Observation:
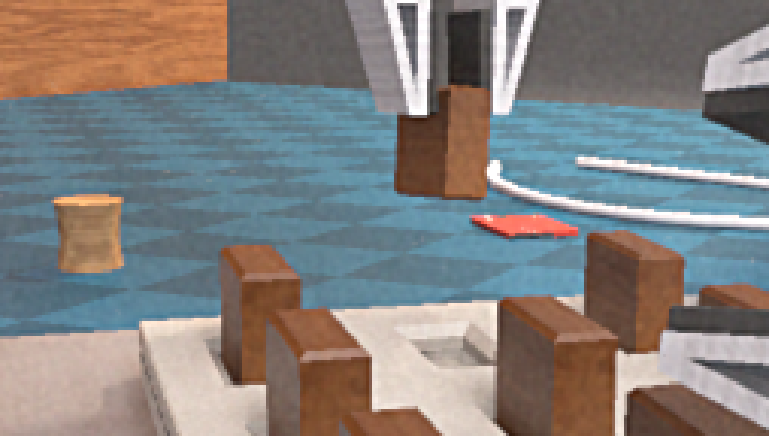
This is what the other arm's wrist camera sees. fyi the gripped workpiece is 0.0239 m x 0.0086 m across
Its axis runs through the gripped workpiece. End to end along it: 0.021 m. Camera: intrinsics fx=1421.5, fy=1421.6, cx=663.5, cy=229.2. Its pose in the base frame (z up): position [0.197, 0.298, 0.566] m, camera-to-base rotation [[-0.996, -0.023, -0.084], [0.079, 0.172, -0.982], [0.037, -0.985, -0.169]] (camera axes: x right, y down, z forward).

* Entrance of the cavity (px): (455, 344)

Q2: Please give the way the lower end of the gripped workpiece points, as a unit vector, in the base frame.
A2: [0.03, 0.14, -0.99]

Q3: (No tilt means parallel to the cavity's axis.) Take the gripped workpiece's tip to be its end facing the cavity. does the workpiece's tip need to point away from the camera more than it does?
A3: yes

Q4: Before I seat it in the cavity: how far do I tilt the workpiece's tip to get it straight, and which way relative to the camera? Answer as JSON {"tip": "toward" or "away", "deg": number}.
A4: {"tip": "away", "deg": 7.8}
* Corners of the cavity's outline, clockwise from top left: (406, 328), (463, 324), (508, 361), (447, 365)

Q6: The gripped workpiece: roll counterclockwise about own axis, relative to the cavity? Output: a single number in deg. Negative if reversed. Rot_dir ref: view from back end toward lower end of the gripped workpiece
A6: 9.5

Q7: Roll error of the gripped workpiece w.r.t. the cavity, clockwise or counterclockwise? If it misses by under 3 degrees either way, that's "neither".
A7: Counterclockwise

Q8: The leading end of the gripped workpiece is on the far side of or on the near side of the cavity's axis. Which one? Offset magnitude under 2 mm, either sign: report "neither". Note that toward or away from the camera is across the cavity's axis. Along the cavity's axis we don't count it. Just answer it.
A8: Far side

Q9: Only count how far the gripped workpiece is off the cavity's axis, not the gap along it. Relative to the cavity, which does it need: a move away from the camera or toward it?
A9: toward

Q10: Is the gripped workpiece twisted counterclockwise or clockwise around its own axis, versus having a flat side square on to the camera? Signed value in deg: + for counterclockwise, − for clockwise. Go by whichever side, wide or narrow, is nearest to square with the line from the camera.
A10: 25.1
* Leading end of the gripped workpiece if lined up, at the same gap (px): (456, 239)
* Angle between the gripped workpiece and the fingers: 5.3 degrees
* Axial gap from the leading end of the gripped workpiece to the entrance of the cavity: 18 mm

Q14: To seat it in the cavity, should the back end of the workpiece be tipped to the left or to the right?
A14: left

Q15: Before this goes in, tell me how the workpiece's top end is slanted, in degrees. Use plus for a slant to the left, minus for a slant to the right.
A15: -2.3°
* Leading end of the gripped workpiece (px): (438, 198)

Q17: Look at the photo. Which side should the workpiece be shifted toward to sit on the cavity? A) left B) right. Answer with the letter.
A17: B

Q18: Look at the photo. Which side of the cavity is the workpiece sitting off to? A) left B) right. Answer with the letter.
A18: A
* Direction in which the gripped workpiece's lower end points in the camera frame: [-0.06, 1.00, 0.03]
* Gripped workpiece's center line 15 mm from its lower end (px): (442, 121)
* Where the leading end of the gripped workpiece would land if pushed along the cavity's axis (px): (437, 287)

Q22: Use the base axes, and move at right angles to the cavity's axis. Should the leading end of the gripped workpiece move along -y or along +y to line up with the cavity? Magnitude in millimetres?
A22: +y, 44 mm

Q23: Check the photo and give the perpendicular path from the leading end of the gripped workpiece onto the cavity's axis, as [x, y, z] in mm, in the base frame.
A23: [-6.4, 44.1, 0.0]

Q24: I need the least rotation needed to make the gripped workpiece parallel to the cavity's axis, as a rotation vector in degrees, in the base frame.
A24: [-8, 2, 0]
